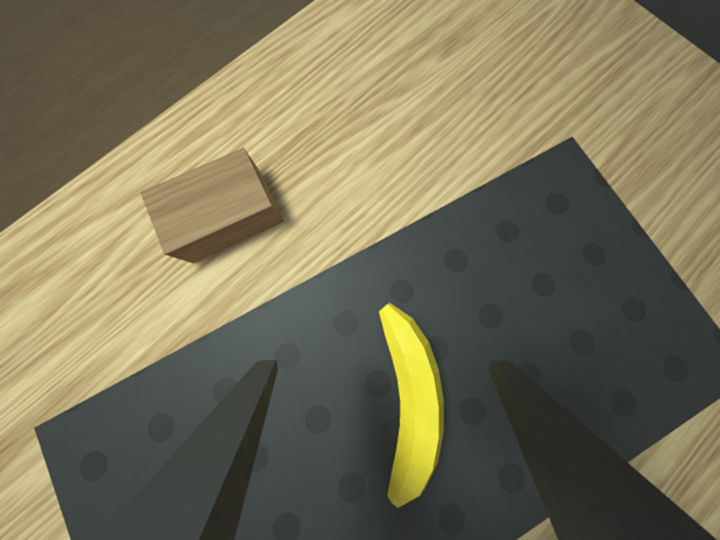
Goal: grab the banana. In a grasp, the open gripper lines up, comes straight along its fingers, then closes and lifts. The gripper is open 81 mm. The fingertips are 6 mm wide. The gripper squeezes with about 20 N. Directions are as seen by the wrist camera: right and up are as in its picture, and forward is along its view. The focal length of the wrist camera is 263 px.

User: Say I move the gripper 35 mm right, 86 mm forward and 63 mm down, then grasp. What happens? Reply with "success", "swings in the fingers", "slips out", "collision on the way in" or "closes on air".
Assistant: success

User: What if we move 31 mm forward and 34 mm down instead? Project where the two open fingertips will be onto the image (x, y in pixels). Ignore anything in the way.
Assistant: [296, 410] and [459, 410]

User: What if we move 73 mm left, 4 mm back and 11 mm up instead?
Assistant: [74, 336] and [296, 337]

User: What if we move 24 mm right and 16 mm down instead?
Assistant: [341, 405] and [553, 405]

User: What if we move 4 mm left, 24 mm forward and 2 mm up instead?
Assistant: [285, 340] and [456, 341]

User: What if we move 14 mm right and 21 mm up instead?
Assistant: [314, 307] and [527, 308]

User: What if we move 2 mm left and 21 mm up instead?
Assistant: [272, 308] and [484, 308]

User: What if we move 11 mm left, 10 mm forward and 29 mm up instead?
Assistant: [258, 285] and [452, 286]

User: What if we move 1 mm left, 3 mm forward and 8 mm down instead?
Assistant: [277, 382] and [484, 382]
